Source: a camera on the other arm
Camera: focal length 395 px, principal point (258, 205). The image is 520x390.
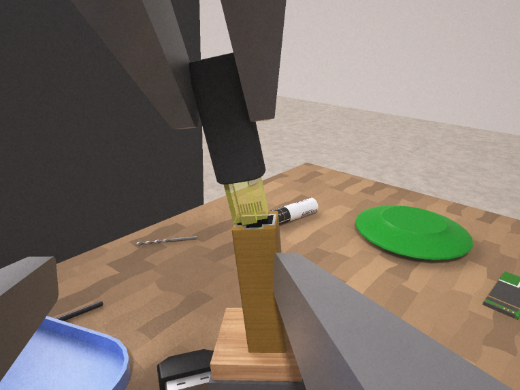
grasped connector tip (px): (251, 217)
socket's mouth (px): (255, 220)
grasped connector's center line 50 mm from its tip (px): (215, 66)
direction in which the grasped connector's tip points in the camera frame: [0.20, 0.90, 0.38]
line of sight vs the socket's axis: 64°
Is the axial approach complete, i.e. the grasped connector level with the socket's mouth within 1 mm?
yes
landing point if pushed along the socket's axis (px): (251, 219)
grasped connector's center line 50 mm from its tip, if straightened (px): (233, 63)
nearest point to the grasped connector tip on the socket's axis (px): (255, 218)
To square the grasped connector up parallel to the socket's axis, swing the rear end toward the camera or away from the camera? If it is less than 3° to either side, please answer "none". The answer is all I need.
none
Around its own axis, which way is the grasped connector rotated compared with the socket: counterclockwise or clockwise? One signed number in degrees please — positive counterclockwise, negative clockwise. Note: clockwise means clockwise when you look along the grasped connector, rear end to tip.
1
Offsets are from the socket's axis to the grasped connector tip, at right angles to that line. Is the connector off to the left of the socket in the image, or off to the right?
It's off to the left.
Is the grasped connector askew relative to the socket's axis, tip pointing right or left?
right
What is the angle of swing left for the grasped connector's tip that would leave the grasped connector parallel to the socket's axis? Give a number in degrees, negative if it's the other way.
6
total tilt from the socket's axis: 6°
